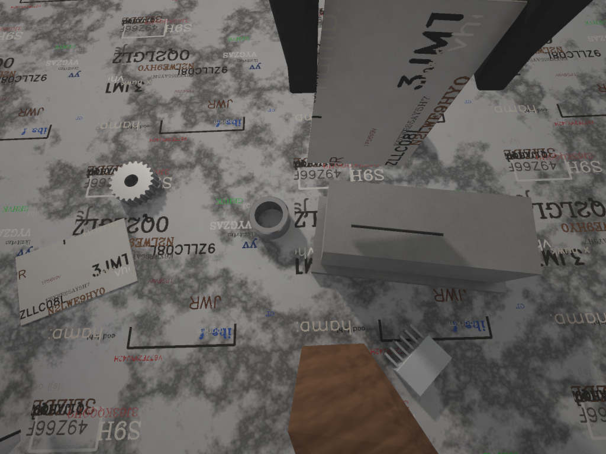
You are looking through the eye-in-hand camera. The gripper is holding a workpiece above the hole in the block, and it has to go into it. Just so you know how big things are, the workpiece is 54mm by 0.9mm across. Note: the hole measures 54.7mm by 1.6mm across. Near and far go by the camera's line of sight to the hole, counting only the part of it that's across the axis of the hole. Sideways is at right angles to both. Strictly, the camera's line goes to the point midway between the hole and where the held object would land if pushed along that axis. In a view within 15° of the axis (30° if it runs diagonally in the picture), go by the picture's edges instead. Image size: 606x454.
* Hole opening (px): [397, 230]
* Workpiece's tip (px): [355, 163]
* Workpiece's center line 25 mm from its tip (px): [367, 136]
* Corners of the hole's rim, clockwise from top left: [352, 224], [442, 233], [442, 235], [352, 227]
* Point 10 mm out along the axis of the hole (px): [402, 225]
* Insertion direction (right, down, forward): [0.03, 0.31, 0.95]
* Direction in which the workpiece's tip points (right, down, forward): [-0.05, 0.30, 0.95]
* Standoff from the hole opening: 24.4 mm
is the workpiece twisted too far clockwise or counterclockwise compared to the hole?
counterclockwise
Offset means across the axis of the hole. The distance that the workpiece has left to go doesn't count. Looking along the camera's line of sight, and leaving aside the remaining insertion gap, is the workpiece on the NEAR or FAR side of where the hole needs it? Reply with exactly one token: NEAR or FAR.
FAR
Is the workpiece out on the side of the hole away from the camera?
Yes
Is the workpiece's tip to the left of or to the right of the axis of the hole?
Left
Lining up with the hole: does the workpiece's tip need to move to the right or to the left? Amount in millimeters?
39.1 mm right
